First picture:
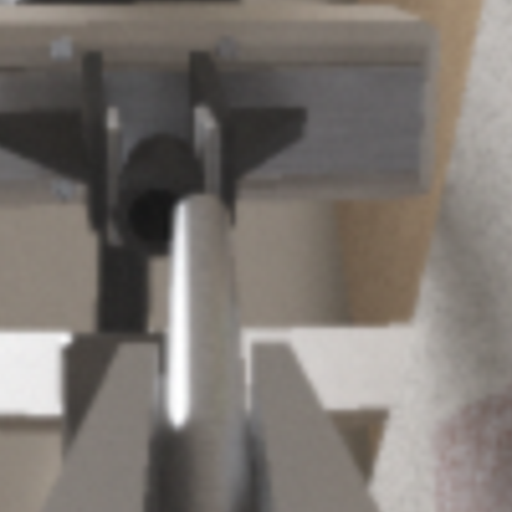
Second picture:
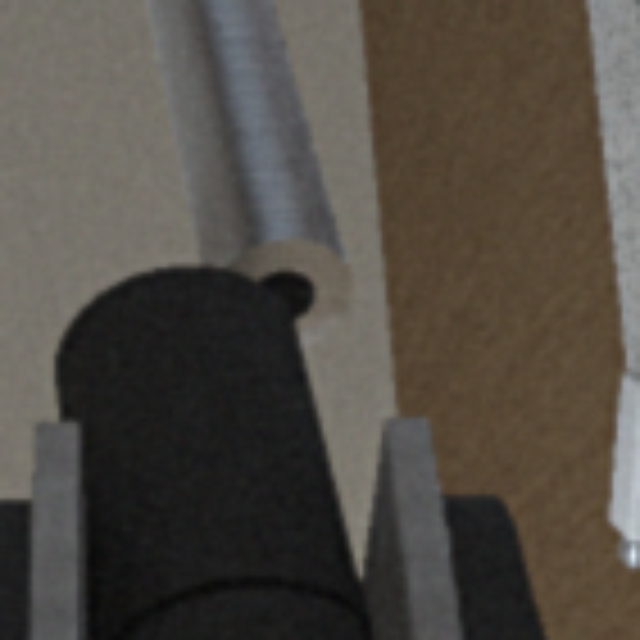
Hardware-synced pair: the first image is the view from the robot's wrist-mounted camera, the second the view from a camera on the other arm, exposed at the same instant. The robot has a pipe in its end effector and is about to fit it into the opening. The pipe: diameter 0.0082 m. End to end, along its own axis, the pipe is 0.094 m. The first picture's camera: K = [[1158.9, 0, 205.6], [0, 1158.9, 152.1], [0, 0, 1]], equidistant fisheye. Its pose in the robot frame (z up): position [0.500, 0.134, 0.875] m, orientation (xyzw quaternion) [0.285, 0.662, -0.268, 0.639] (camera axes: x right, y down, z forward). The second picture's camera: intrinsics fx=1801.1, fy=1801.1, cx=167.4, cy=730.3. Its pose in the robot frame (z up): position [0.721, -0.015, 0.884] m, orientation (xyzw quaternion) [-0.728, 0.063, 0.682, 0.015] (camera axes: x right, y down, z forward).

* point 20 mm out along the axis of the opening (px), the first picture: (152, 260)
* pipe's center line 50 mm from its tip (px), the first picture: (205, 362)
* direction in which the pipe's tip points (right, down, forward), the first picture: [-0.01, -0.24, 0.97]
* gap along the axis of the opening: 5.5 mm
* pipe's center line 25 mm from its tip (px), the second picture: (219, 44)
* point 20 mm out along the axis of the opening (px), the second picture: (135, 136)

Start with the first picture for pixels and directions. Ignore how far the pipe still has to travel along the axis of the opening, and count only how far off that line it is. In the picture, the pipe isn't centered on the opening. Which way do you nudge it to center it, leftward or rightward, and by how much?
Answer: Leftward, 6.6 mm

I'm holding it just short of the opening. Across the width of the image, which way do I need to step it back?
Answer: To the left.
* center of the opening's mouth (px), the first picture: (157, 216)
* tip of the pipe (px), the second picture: (281, 298)

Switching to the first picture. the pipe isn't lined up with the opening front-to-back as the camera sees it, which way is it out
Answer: forward, toward the camera

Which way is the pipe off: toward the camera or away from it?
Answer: Toward the camera, 1.3 mm.
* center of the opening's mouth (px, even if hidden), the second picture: (176, 359)
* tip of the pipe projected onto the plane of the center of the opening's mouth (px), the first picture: (202, 210)
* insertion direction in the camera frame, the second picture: [0.12, 0.80, -0.59]
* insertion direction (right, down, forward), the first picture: [-0.01, -0.24, 0.97]
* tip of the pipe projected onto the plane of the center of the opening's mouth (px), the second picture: (297, 364)
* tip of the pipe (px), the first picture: (202, 221)
